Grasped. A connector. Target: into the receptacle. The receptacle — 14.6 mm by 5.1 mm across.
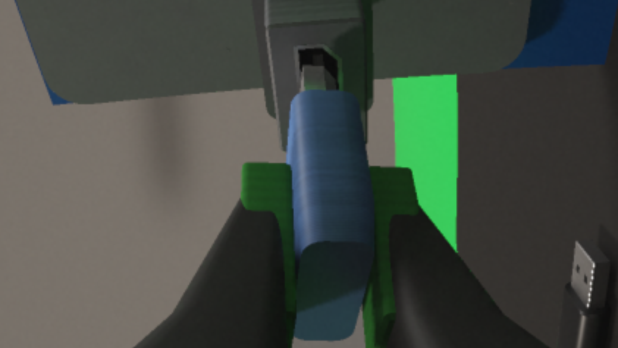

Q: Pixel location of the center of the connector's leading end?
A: [315, 106]
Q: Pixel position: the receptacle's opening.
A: [320, 91]
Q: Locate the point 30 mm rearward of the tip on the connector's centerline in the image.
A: [328, 282]
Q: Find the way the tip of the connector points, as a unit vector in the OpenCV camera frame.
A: [0.04, -0.71, 0.70]
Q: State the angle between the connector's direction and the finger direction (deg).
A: 0 degrees
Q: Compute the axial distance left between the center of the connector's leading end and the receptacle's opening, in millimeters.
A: 1.6 mm
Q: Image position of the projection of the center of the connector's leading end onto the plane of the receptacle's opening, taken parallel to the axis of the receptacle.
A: [314, 98]
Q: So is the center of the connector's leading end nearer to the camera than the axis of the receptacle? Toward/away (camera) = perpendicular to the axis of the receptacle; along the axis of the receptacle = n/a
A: No
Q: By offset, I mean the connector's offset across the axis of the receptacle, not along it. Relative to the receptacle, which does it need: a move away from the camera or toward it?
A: toward
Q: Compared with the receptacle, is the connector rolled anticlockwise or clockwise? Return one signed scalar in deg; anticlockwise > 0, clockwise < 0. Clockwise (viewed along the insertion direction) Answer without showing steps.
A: -8
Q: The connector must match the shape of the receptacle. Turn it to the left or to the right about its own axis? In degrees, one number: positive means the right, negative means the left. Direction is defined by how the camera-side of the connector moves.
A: -8
